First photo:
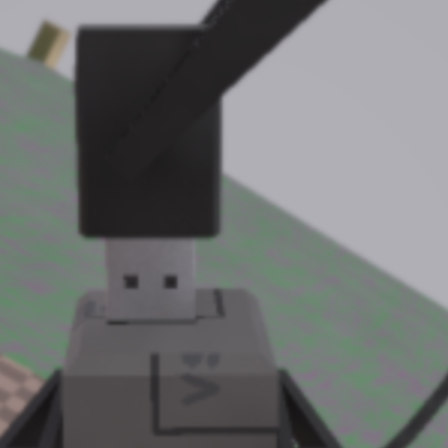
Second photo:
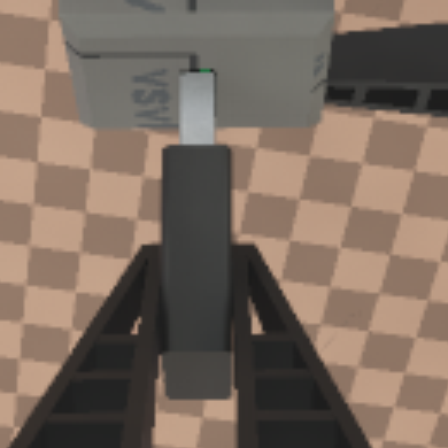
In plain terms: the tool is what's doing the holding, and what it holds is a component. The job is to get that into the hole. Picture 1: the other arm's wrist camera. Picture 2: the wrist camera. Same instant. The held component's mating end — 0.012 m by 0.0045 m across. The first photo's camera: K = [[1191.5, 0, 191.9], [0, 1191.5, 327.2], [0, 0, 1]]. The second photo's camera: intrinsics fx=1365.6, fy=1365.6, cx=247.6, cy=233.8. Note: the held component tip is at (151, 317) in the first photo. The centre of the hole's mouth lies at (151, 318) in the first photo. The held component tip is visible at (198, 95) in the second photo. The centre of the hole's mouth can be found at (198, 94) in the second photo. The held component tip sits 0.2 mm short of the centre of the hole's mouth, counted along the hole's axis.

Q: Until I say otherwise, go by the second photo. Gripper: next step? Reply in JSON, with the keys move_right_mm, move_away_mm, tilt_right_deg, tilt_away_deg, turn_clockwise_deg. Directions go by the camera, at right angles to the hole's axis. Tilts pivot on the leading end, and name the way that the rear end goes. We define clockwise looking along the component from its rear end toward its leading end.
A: {"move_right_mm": 0.0, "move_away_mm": 0.0, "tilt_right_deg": 0, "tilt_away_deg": 0, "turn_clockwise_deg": 0}
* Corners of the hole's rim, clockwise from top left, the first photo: (107, 313), (195, 312), (197, 323), (105, 324)
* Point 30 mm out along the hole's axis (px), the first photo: (148, 97)
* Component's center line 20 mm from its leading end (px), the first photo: (149, 173)
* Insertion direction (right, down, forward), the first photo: [0.00, 0.95, 0.31]
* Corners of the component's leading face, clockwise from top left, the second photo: (179, 71), (214, 71), (215, 118), (182, 118)
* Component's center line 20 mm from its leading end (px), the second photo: (198, 233)
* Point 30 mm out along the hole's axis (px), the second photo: (198, 306)
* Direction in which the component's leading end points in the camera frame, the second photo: [-0.02, -0.91, 0.42]
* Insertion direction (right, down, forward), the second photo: [-0.02, -0.91, 0.42]
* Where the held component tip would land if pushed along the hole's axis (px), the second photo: (198, 94)
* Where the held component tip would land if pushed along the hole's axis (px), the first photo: (151, 318)
